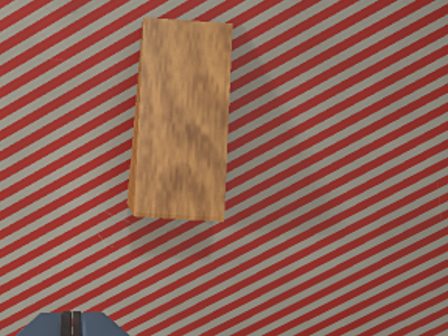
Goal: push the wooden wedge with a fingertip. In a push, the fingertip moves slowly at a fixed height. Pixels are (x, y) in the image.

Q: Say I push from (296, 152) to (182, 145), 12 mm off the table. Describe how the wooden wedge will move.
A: It slides along with almost no turn.
